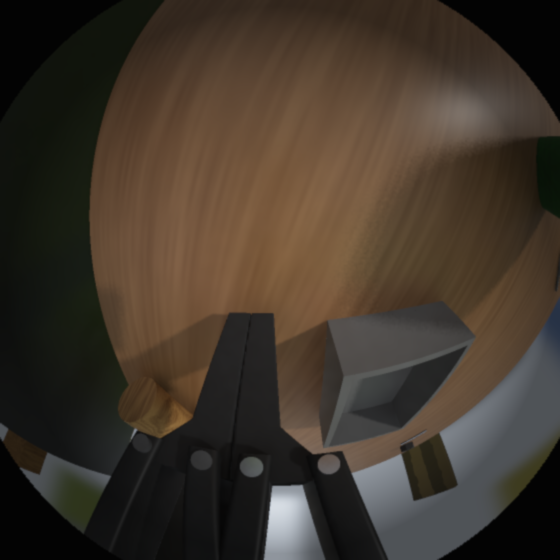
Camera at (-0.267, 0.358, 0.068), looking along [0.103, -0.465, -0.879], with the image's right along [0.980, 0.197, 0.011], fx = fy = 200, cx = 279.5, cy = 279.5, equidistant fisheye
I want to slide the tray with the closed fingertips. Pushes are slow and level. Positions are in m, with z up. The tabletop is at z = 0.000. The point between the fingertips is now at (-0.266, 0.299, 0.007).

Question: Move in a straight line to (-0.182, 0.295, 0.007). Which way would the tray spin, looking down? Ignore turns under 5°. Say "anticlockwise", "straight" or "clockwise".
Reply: clockwise

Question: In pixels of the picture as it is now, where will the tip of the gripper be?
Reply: (405, 350)

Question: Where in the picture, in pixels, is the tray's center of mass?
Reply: (377, 388)
